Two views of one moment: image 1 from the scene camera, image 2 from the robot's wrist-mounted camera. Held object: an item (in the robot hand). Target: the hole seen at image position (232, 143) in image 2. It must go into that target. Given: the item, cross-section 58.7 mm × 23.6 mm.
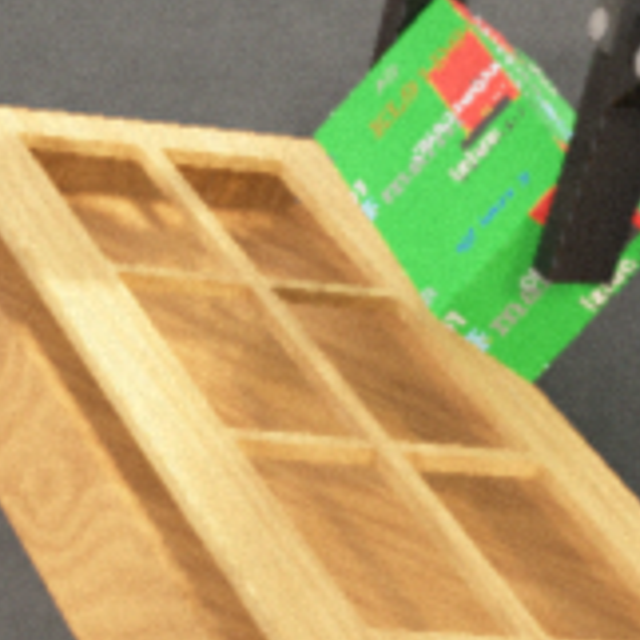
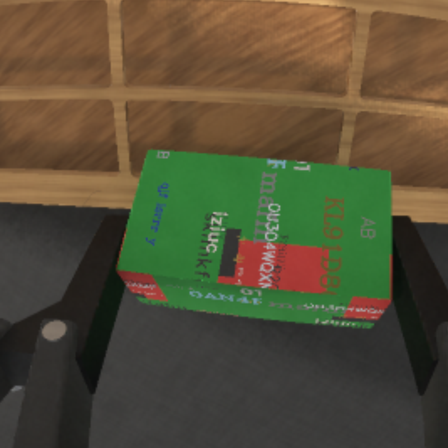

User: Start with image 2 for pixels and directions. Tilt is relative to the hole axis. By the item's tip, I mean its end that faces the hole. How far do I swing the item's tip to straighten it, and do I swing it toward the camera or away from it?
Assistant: 28°, away from the camera
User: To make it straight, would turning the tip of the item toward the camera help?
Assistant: No
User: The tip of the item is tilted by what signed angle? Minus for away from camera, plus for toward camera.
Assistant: +28°
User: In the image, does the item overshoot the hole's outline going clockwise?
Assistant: No.
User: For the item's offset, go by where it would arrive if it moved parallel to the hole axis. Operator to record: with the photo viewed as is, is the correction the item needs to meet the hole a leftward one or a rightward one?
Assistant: Leftward
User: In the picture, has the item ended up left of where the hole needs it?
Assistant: No
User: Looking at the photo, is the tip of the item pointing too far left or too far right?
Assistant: It's pointing too far right.
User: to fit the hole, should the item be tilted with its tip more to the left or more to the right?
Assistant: left
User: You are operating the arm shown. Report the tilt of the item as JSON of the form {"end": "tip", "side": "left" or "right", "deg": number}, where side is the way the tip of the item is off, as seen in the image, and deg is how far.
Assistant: {"end": "tip", "side": "right", "deg": 6}
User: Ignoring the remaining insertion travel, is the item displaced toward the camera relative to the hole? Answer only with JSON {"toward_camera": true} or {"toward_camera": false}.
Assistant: {"toward_camera": false}
